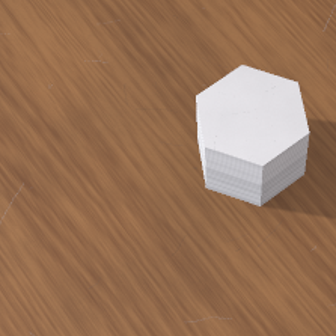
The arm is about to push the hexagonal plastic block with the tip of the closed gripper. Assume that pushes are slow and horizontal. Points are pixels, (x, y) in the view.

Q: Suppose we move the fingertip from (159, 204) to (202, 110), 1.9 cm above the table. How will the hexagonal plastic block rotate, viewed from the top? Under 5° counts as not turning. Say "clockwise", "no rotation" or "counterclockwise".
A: clockwise

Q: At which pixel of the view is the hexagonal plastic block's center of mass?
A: (251, 136)

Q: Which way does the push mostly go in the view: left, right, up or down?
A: up
